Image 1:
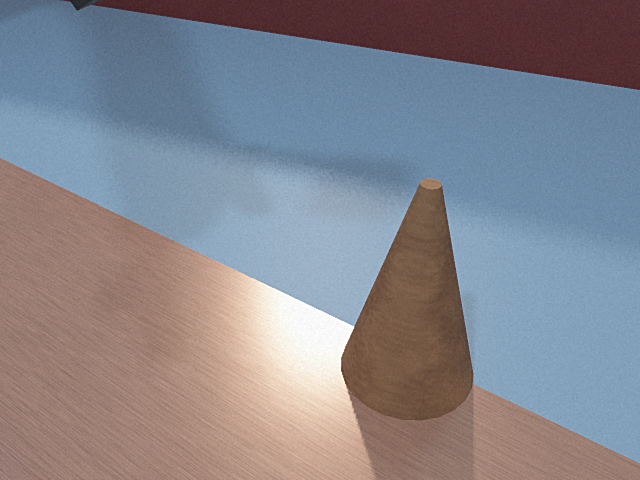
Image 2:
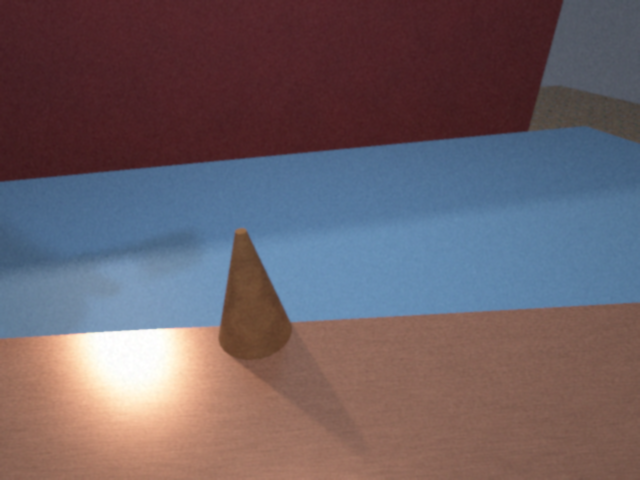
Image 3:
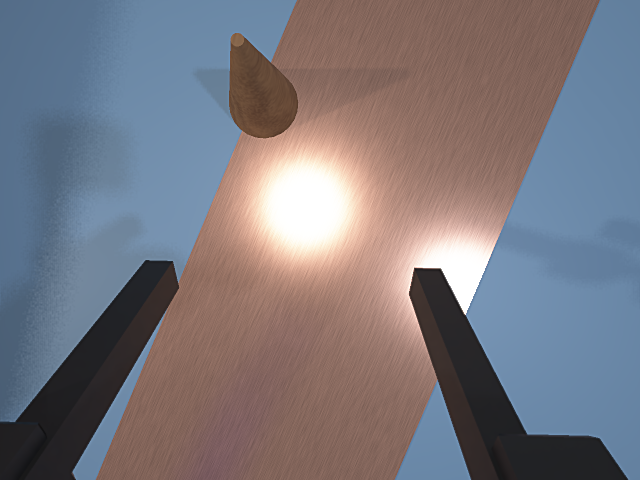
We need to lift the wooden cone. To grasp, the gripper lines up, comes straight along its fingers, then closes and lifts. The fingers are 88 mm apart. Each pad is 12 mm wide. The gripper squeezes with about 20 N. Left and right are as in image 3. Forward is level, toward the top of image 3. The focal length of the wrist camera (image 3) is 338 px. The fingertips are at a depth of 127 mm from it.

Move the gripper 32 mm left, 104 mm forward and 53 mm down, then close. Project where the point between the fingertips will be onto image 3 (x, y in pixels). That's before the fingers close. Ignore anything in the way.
(239, 67)

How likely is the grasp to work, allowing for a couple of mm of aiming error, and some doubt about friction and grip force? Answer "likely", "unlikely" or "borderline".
unlikely
